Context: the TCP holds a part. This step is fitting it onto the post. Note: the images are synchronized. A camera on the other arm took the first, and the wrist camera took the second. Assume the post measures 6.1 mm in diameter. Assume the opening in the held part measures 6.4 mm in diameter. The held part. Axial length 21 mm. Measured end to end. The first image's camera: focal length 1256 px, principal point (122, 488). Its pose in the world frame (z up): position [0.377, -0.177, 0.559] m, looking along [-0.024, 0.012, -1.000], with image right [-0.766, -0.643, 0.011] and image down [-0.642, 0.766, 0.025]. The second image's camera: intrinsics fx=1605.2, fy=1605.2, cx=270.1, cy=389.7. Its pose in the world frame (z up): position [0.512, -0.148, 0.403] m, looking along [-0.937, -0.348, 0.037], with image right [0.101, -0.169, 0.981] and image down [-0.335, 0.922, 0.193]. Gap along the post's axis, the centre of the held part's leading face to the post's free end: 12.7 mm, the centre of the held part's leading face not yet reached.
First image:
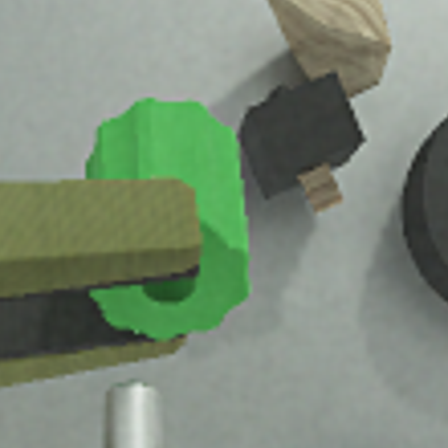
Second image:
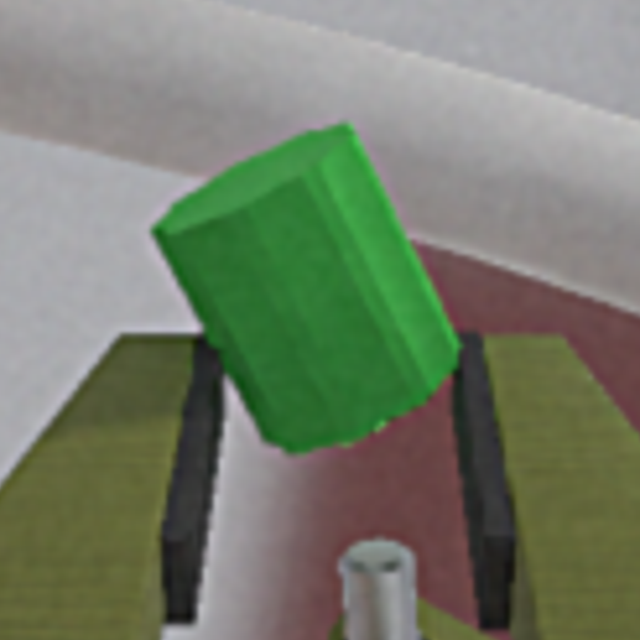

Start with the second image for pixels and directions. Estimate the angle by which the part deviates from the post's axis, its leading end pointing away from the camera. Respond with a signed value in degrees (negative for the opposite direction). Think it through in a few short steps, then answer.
If it were straight, the part would be seen about 71° from end-on
It's seen about 71° from end-on
Its tail end leans 71 - 71 = 0°
Answer: 0

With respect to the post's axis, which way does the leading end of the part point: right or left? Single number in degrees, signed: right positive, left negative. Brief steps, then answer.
Leading end at (364, 396)
20 mm back along its center line: (259, 190)
If it were straight, that would be at (347, 165)
The difference has a component of 89.8 px left
At about 12.26 px/mm, that's 89.8 / 12.26 = 7.3 mm
Its tail end leans asin(7.3 / 20) = 21° that way, so its leading end points right
Answer: 21

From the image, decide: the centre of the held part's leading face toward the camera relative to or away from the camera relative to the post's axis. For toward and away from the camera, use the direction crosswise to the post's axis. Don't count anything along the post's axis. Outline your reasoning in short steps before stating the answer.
The second image: leading end at (364, 396), post at (376, 551)
The first image: leading end at (169, 283), post at (132, 389)
Let g be the gap along the axis, d the offset away from the second image's camera, and s the offset to the right in the second image
s ≈ 0.0 mm
In the second image it looks 13.2 mm out along the axis: 0.91 g + 0.42 d = 13.2
In the first image it looks 4.1 mm across the axis (right is positive): 1.0 d + 0.02 s = 4.1
Solving: g = 12.6 mm, d = 4.1 mm
Answer: Away
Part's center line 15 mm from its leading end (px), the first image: (164, 195)
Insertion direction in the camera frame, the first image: [-0.01, 0.97, -0.26]
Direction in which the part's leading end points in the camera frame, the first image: [0.02, 0.80, -0.59]
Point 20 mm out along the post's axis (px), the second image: (359, 328)
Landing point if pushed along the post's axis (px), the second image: (374, 531)
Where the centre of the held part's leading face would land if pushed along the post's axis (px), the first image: (169, 389)

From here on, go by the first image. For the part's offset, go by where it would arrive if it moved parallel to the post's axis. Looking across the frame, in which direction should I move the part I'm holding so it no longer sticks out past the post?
To the left.
